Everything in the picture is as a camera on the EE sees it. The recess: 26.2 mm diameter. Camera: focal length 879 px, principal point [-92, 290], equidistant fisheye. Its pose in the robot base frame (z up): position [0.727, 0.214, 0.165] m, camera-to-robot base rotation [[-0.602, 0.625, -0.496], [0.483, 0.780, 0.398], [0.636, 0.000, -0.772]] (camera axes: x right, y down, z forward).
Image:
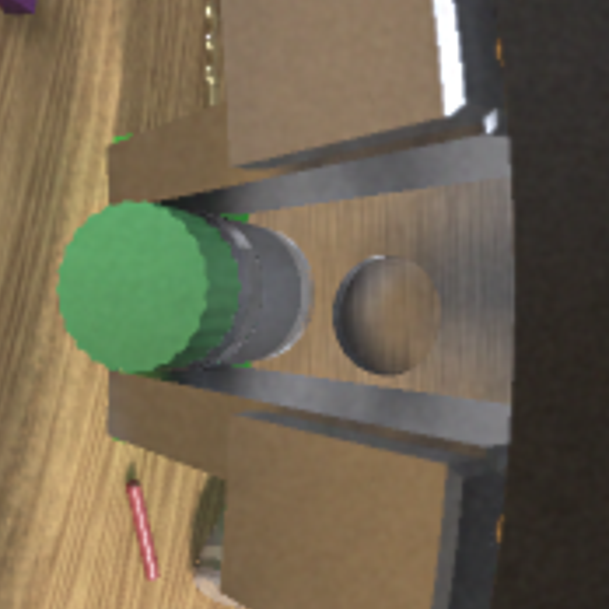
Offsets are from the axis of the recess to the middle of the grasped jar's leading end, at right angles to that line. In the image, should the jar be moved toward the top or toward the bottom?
Bottom

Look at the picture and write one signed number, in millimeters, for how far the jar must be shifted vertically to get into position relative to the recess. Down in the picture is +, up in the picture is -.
+5 mm

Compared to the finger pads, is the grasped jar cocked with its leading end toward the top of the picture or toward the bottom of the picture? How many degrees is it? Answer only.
Down, 1 deg

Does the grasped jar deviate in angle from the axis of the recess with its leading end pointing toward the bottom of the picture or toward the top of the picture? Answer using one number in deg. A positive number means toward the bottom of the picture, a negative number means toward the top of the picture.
+1

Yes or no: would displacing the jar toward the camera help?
Yes

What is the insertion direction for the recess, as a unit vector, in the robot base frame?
[-0.78, 0.63, 0.00]

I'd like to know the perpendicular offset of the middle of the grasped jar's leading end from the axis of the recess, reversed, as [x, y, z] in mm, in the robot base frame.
[3.0, 3.7, 11.0]

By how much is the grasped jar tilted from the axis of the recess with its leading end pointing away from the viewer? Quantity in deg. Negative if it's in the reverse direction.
+8

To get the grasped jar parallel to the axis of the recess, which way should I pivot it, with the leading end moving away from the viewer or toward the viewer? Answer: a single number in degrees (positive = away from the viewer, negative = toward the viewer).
-8

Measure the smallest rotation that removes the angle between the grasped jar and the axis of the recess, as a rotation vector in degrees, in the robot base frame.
[5, 6, 1]

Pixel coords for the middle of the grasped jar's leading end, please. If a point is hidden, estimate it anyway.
[256, 294]

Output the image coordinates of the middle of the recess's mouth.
[385, 315]

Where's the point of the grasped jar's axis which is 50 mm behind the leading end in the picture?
[132, 287]

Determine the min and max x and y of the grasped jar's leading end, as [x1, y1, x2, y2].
[206, 239, 307, 348]

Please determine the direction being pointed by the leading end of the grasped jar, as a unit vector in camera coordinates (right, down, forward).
[0.67, 0.02, 0.74]

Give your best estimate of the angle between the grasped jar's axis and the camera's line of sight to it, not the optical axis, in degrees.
20 deg

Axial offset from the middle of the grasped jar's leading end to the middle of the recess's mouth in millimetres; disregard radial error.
42 mm

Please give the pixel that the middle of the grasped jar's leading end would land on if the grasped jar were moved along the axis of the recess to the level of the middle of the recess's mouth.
[340, 293]
